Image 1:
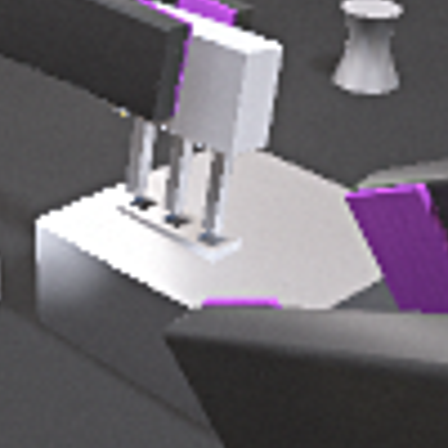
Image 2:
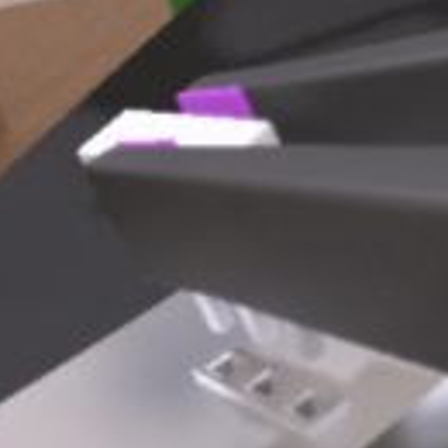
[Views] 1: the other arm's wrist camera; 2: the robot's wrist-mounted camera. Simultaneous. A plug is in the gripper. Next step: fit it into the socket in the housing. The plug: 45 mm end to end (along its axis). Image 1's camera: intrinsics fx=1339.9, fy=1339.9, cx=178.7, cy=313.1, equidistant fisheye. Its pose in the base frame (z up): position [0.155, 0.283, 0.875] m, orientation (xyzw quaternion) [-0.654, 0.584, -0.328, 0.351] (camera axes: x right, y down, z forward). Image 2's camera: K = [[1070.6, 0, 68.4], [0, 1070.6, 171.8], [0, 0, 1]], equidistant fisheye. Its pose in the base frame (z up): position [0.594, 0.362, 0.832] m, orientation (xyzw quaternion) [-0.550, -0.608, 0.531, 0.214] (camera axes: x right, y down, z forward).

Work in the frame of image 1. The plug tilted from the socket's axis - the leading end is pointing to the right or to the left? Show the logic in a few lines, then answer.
Leading end at [173, 210]
30 mm back along its center line: [190, 90]
If it were straight, that would be at [175, 93]
The difference has a component of 15.1 px to the right
At about 4.41 px/mm, that's 15.1 / 4.41 = 3.4 mm
Its top leans asin(3.4 / 30) = 7° that way, so its leading end points to the left
Answer: left
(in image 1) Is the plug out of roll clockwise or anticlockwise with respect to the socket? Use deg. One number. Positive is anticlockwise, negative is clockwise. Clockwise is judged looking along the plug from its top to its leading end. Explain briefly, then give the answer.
Across its leading end, its midline runs from [130, 191] to [218, 231]
Matched to the socket, that would run from [133, 190] to [214, 232]
So it's rolled about 5° anticlockwise
Answer: 5
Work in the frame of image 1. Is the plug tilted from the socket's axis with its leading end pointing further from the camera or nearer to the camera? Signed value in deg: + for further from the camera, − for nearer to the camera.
-6
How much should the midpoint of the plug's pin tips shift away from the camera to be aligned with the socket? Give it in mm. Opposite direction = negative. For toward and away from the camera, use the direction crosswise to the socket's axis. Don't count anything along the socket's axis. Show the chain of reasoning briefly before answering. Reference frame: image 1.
Image 1: leading end at [173, 210], socket at [177, 219]
Image 2: leading end at [266, 338], socket at [266, 383]
Let g be the gap along the axis, d the offset away from image 1's camera, and s the offset to the right in image 1
s ≈ -1.0 mm
In image 1 it looks 2.2 mm out along the axis: 0.88 g + 0.48 d = 2.2
In image 2 it looks 7.9 mm out along the axis: 0.83 g - 0.55 d + 0.13 s = 7.9
Solving: g = 5.7 mm, d = -5.9 mm
Answer: 5.9
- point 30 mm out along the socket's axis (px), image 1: [179, 106]
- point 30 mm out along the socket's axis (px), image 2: [224, 243]
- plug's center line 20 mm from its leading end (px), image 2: [226, 256]
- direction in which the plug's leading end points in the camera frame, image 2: [0.45, 0.80, 0.39]
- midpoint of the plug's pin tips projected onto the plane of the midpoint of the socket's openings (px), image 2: [273, 363]
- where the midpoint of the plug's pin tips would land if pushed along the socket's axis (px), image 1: [172, 231]
